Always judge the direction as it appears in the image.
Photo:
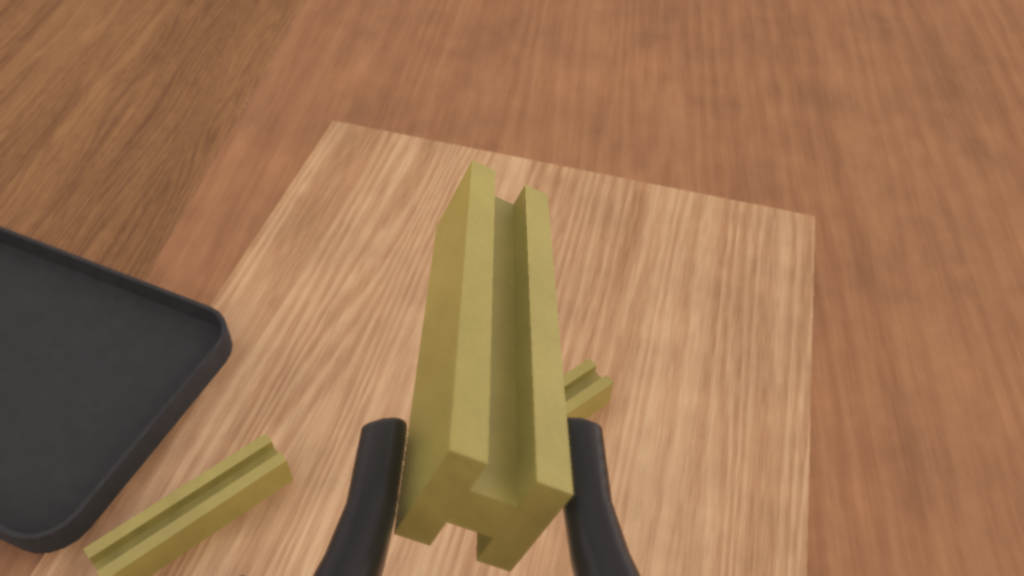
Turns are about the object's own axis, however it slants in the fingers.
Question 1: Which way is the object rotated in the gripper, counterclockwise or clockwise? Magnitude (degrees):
27° clockwise
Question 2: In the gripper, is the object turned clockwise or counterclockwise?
clockwise
